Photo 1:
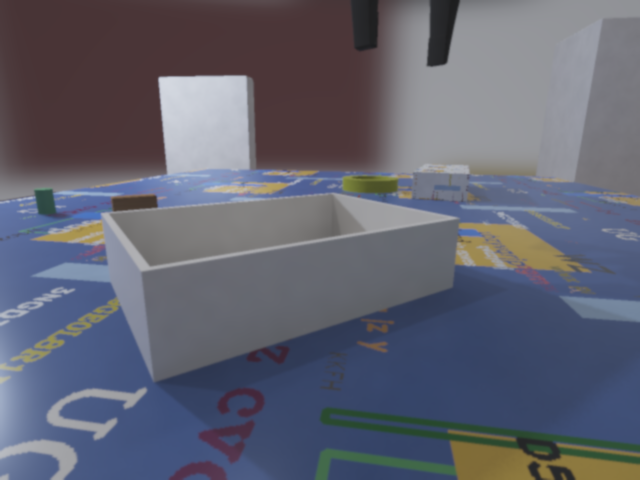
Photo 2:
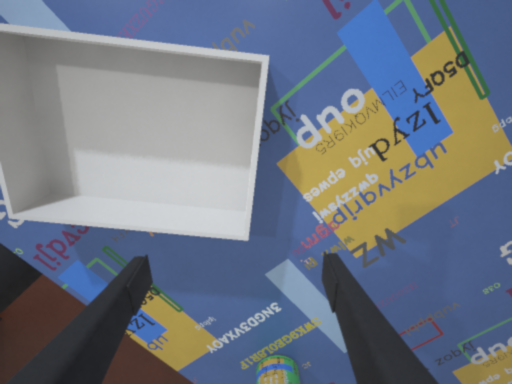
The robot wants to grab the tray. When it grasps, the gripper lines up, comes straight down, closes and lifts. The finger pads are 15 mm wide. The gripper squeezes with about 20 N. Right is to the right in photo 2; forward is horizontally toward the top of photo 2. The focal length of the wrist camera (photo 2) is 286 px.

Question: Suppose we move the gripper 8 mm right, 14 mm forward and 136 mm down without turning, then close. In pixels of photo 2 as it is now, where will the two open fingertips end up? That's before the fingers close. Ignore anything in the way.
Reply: (211, 155) and (298, 153)

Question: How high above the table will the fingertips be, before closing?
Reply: 18 mm

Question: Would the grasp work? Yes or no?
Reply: Yes

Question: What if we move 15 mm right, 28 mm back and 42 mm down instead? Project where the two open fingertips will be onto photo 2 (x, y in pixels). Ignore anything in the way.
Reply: (204, 263) and (327, 261)

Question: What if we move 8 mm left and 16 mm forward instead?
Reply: (126, 237) and (307, 234)

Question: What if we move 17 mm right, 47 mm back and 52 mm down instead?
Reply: (212, 276) and (324, 274)

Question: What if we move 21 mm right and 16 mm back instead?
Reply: (201, 297) and (365, 294)
